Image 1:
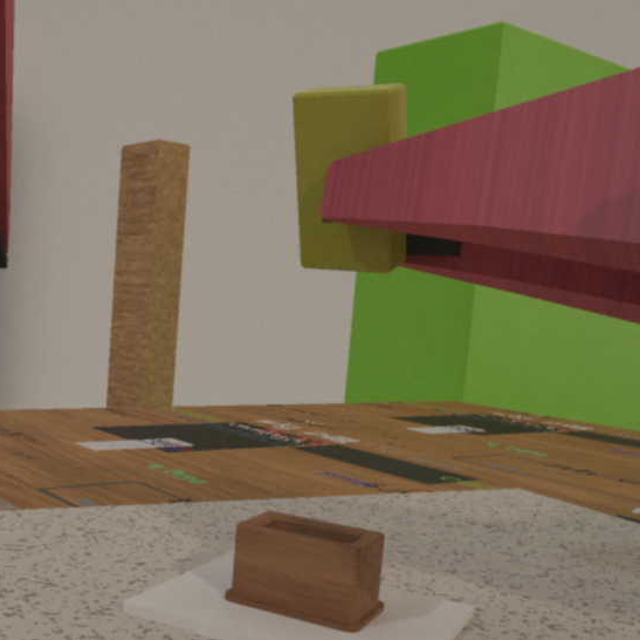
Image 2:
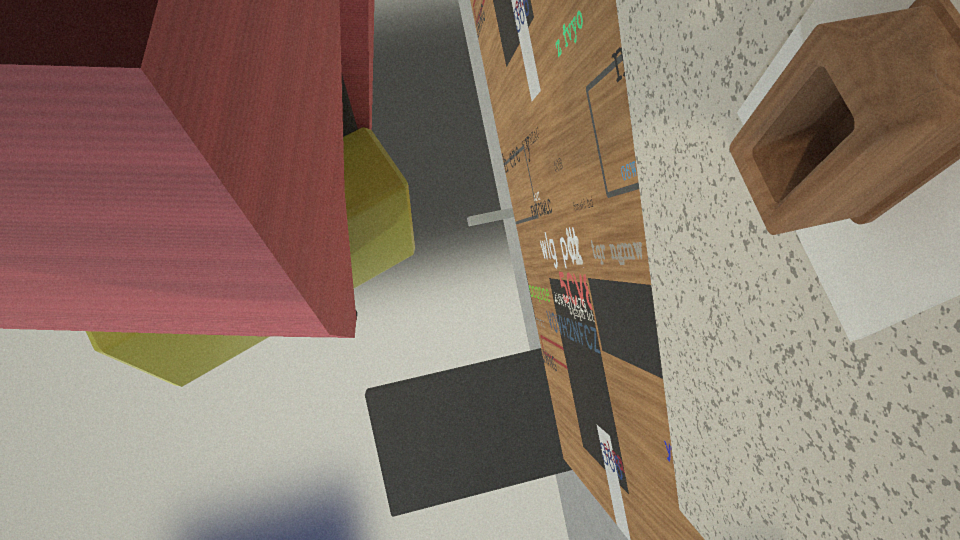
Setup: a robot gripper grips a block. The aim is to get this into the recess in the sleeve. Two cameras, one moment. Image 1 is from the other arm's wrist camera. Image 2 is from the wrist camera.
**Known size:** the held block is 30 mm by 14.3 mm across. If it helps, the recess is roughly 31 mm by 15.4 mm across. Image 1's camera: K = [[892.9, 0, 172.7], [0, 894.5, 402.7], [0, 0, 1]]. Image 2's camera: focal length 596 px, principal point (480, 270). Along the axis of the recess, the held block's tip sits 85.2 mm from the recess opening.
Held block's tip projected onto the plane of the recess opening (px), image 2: (798, 116)
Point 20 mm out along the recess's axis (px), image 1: (316, 468)
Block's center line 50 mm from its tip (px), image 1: (348, 98)
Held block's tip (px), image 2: (395, 194)
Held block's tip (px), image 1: (352, 265)
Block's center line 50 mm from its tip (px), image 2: (140, 331)
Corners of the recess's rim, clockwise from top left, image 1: (257, 523), (277, 515), (364, 533), (347, 542)
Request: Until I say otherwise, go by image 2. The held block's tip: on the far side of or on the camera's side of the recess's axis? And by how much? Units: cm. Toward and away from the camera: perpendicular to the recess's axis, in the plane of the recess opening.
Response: Camera's side, 0.31 cm
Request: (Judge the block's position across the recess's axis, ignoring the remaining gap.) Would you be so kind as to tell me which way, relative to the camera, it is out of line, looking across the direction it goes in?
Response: Toward the camera
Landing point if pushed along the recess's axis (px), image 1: (328, 530)
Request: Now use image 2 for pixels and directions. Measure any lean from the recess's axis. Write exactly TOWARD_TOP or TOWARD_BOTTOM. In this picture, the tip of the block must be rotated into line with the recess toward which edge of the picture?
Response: TOWARD_BOTTOM
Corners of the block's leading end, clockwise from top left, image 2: (370, 128), (407, 182), (415, 248), (385, 204)
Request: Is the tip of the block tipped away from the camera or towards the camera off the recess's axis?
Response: Away
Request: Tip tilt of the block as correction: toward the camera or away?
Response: As correction, the tip should be tilted 10° toward the camera.
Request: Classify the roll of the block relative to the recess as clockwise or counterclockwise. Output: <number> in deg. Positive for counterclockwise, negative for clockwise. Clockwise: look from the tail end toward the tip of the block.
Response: -2
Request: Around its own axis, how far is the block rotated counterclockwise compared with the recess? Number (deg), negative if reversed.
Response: -2
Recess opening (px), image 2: (791, 141)
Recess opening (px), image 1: (310, 528)
